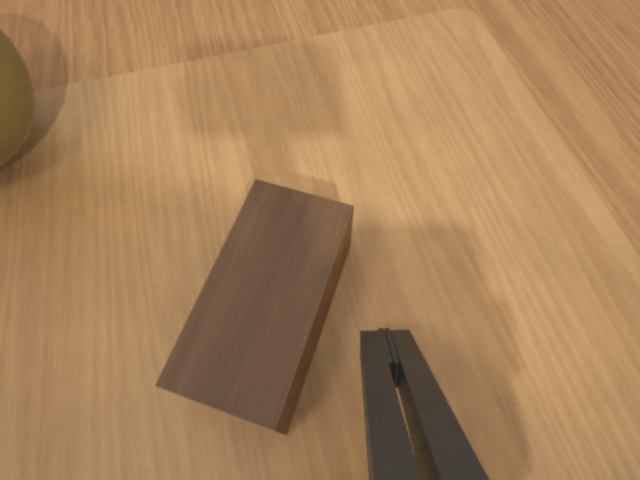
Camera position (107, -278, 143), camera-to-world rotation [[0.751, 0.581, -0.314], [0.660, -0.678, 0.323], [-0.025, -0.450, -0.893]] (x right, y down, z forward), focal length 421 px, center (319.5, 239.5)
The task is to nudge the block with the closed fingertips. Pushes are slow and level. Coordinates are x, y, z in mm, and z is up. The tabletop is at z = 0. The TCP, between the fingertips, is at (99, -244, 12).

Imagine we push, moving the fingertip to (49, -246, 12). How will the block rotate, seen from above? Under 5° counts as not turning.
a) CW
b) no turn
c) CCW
c

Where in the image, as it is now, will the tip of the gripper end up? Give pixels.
(264, 250)

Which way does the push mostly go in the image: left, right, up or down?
left

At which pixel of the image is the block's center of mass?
(270, 303)
